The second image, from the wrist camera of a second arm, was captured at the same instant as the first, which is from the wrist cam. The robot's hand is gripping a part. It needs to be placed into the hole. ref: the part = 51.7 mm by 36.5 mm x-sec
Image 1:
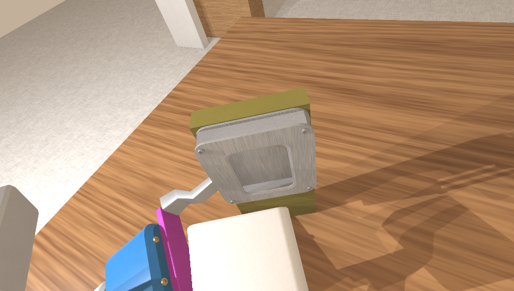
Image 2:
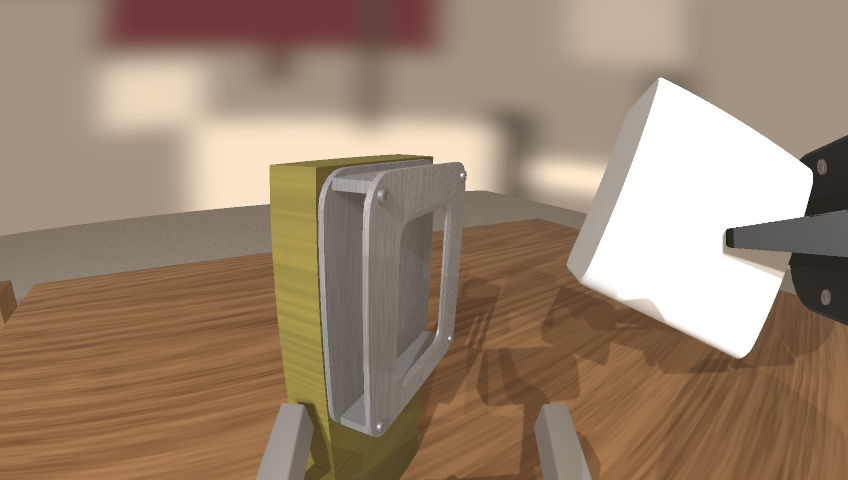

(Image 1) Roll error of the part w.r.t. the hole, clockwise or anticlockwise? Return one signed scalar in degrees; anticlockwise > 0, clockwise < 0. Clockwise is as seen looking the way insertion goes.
-12
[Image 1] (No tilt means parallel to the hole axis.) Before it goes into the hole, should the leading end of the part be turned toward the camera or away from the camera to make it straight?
away
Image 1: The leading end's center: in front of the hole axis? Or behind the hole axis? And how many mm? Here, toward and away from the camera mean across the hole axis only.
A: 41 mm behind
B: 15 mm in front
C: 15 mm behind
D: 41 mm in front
D
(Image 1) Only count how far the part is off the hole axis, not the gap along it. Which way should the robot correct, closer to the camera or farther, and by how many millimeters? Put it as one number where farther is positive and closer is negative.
+41 mm
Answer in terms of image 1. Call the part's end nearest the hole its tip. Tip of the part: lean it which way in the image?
Right
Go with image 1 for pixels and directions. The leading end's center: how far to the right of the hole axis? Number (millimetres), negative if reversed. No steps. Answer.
-15
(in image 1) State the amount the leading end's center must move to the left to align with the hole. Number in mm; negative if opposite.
-15
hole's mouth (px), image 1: (263, 173)
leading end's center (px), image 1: (239, 223)
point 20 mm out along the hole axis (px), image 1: (266, 199)
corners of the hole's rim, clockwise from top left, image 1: (226, 156), (286, 144), (294, 187), (246, 195)
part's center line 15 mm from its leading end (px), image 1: (246, 260)
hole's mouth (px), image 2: (425, 293)
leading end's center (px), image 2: (610, 181)
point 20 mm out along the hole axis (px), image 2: (484, 305)
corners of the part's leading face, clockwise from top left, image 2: (661, 73), (581, 282), (565, 264), (626, 113)
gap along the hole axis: 52 mm
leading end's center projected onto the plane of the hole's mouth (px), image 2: (422, 161)
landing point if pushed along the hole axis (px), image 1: (236, 135)
